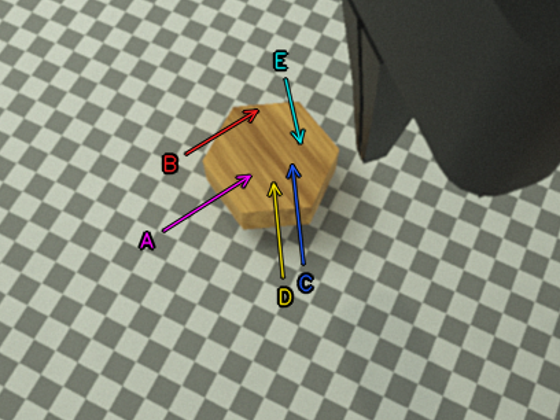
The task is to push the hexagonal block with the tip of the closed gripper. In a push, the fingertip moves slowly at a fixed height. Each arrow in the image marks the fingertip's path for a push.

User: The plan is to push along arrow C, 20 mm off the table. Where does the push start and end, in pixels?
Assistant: From [303, 263] to [292, 165]

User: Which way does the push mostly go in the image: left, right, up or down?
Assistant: up

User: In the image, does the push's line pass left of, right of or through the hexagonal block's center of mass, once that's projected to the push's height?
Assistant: Right of it

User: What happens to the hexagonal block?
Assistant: It slides, and turns counterclockwise by about 20° (seen from above).
